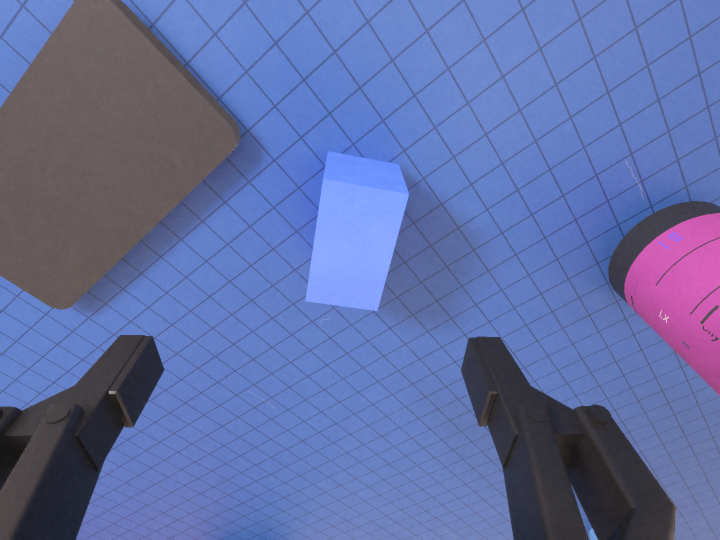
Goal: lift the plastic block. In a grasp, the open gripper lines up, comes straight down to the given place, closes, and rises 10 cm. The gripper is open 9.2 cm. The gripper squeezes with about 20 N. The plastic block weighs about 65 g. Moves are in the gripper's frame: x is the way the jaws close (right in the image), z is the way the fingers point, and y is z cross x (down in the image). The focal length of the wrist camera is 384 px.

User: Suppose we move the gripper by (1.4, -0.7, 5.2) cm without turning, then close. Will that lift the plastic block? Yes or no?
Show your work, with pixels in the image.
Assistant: Open fingertips: (244, 249) and (469, 252)
Their height above the table: 4.0 cm
Way in: clear.
Between the pads: nothing. They close 0.2 cm short of it.
Answer: No
